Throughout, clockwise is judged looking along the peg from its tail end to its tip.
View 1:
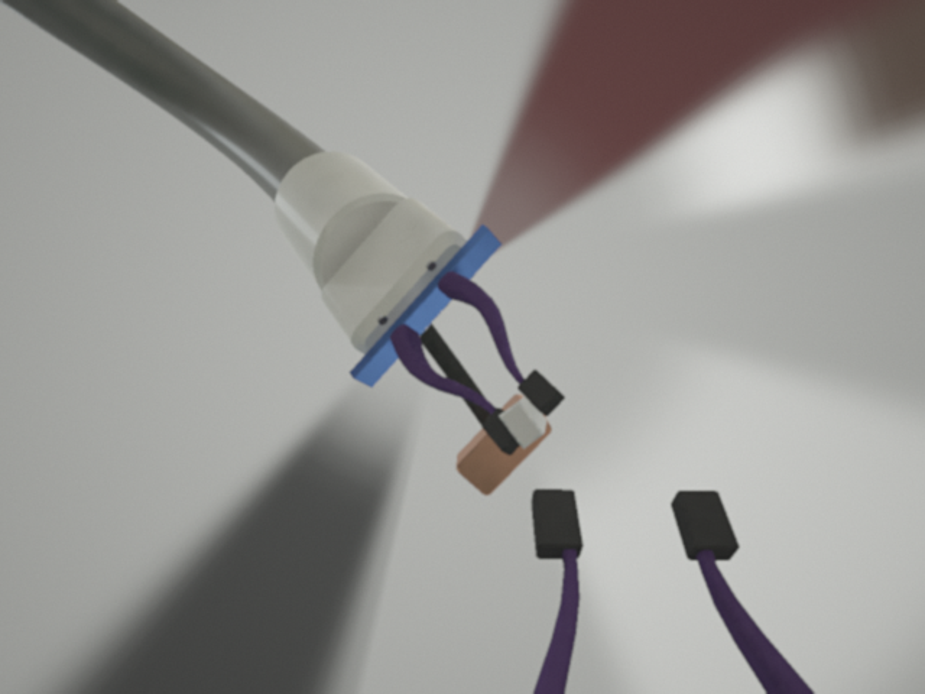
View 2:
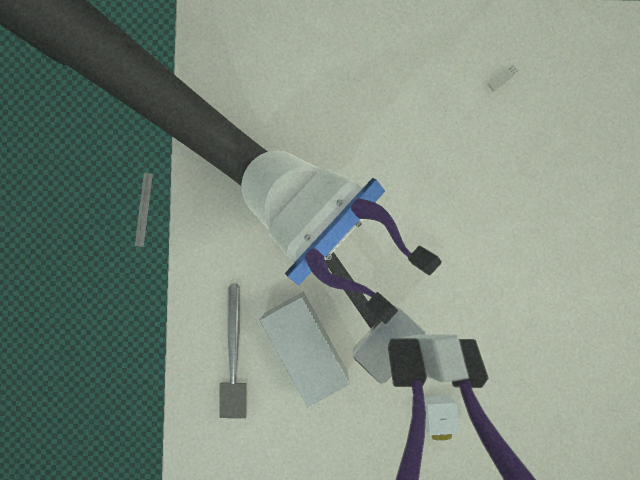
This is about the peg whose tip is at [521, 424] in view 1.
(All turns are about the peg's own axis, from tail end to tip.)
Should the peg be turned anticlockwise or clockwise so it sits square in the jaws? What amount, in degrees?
10° clockwise
